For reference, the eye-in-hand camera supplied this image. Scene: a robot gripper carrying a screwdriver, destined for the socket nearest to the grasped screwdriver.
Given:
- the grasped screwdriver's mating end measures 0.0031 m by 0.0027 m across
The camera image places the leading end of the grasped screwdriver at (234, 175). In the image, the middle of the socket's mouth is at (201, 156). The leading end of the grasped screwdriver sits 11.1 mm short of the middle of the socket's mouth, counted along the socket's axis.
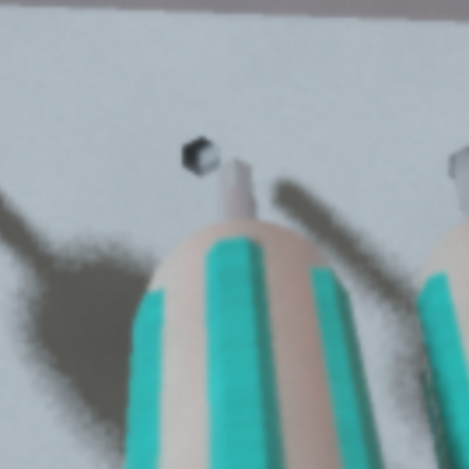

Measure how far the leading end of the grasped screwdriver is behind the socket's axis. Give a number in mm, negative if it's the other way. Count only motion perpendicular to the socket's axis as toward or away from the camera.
-2
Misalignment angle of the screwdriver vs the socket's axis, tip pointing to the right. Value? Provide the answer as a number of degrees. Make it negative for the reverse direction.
-1
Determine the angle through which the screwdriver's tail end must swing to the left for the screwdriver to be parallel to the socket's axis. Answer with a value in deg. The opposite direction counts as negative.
1
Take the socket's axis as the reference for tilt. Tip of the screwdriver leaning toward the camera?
No
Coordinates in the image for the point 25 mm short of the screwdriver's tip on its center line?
(240, 259)
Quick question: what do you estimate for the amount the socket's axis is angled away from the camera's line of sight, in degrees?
15
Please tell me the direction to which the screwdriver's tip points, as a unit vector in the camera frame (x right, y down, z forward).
[-0.03, -0.38, 0.92]
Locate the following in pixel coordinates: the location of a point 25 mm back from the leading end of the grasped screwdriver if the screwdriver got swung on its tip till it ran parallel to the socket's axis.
(233, 270)
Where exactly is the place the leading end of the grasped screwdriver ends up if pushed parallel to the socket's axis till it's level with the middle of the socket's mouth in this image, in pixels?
(235, 139)
